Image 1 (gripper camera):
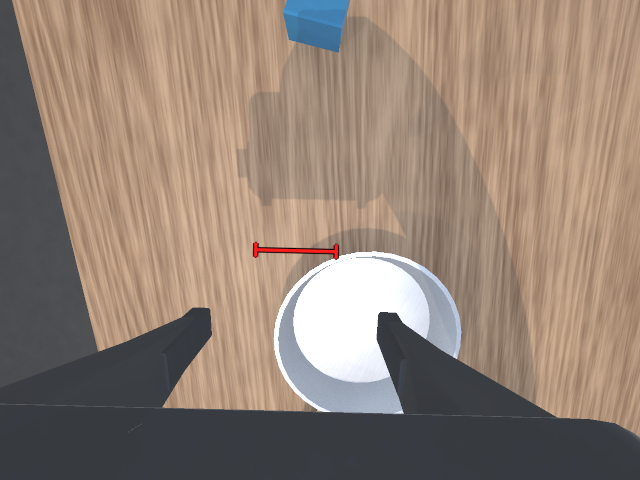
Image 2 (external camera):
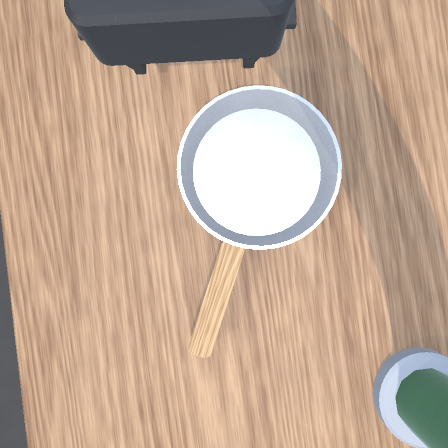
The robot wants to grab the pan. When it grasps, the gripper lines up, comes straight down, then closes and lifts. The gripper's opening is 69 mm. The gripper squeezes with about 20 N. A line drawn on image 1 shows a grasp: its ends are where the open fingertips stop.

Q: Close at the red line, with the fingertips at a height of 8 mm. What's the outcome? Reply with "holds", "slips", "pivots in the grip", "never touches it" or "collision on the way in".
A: collision on the way in
